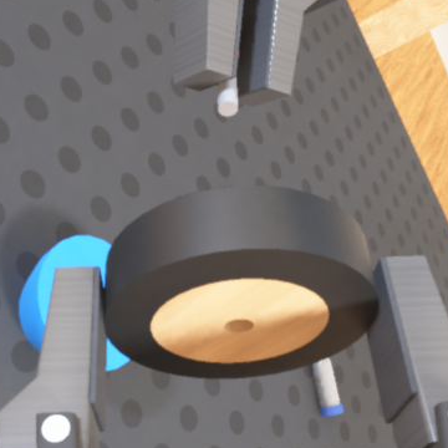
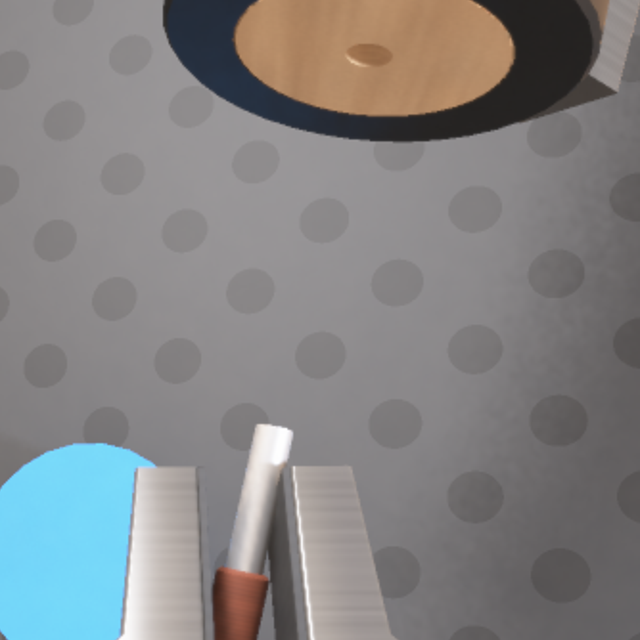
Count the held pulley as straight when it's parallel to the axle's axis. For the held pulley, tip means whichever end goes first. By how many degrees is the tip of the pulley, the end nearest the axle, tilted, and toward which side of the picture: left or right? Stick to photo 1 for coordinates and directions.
2.4° to the left
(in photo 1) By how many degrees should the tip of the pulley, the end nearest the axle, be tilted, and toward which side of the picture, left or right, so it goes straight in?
2.4° to the right
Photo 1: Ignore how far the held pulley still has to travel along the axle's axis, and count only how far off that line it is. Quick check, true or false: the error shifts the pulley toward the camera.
True
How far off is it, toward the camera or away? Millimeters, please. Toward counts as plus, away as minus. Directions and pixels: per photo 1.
+2.0 mm
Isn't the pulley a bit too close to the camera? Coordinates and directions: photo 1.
Yes
